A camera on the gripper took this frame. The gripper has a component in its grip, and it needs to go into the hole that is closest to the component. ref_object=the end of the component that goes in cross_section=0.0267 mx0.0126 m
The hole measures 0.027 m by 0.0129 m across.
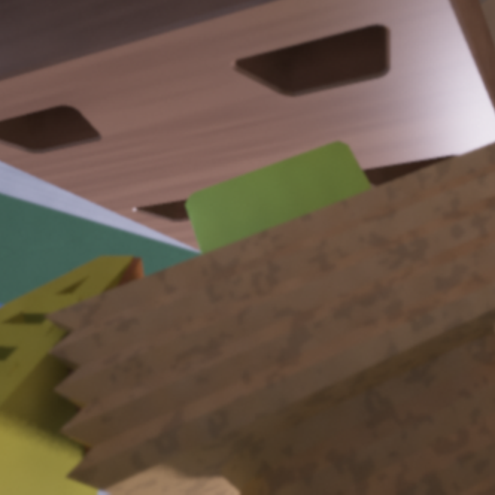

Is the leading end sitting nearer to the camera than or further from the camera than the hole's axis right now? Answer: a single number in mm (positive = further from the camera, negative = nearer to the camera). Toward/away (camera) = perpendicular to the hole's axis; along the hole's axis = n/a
+7

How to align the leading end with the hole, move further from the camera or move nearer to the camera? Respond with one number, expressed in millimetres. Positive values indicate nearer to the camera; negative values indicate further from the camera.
+7

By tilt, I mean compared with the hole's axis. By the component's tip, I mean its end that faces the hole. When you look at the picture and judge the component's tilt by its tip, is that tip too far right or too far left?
The tip is too far left.

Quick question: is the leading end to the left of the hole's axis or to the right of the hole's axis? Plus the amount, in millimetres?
left, 7 mm

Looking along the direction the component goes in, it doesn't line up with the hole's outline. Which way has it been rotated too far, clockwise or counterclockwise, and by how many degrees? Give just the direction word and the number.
clockwise 24.0

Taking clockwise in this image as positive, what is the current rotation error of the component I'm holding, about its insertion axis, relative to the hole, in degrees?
+24.0°

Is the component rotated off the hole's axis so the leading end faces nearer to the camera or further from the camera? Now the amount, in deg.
further, 12.8°

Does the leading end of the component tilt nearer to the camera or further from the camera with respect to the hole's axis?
further

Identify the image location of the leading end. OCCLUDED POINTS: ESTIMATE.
[271, 186]

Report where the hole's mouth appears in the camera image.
[320, 66]

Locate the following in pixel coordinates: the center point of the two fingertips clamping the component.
[341, 308]

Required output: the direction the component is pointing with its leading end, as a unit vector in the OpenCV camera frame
[-0.41, -0.73, 0.55]

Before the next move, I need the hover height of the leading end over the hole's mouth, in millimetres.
19 mm

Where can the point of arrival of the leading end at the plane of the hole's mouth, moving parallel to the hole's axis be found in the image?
[279, 87]
